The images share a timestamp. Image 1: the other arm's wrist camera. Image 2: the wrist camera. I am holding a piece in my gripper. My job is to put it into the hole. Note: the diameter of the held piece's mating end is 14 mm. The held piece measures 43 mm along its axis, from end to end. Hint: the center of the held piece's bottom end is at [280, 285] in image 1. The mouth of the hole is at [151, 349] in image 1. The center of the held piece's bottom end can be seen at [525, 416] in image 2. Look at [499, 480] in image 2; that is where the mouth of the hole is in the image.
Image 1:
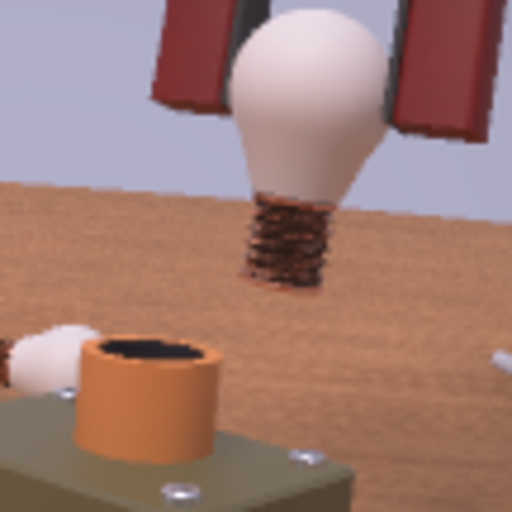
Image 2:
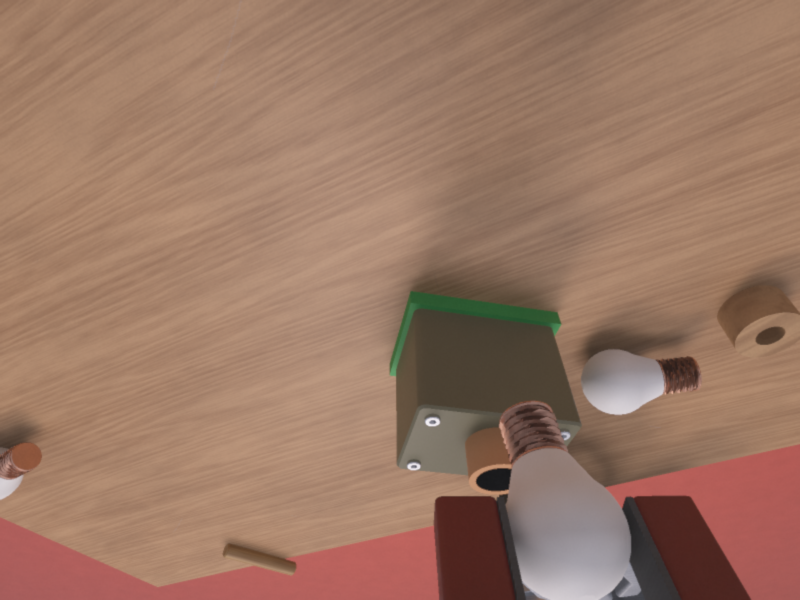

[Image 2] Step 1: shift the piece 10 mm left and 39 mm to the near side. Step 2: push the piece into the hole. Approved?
No. That move goes the wrong way. Tilt the piece's tail end 4.9 degrees left, pivoting on its leading end. Shift the piece 10 mm left and 39 mm to the far side. Then guide it straight in.
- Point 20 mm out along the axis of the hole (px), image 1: [162, 198]
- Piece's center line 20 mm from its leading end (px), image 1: [302, 157]
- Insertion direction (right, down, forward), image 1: [-0.06, 0.98, 0.21]
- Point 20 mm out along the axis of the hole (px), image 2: [509, 546]
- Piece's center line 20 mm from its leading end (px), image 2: [549, 489]
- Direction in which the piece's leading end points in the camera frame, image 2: [-0.08, -0.64, 0.76]
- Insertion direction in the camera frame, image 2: [0.00, -0.68, 0.74]
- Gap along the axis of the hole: 5 mm
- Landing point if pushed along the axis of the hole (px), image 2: [522, 401]
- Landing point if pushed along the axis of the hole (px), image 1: [277, 315]

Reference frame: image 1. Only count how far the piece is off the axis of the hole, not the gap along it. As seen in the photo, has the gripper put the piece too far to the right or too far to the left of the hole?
It has put it too far to the right.

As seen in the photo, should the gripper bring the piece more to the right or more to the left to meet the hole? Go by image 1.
It should bring it more to the left.

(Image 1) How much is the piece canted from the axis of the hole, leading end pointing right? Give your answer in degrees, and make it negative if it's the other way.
-5.1

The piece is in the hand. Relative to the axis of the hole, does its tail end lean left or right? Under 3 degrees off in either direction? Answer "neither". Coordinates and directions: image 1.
Right
